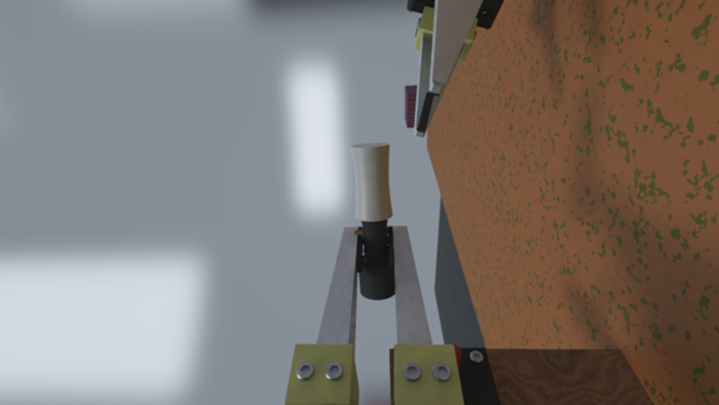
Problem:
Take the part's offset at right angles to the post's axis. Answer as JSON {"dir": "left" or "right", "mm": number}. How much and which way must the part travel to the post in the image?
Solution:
{"dir": "right", "mm": 32.9}
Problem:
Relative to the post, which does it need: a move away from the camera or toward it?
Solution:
toward
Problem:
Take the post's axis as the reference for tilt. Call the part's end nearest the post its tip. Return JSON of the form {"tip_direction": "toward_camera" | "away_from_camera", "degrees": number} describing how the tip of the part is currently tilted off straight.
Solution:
{"tip_direction": "toward_camera", "degrees": 20}
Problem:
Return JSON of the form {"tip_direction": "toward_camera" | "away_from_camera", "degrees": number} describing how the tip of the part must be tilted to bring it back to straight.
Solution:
{"tip_direction": "away_from_camera", "degrees": 20}
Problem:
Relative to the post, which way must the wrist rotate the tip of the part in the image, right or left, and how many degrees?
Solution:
Left, 3 degrees
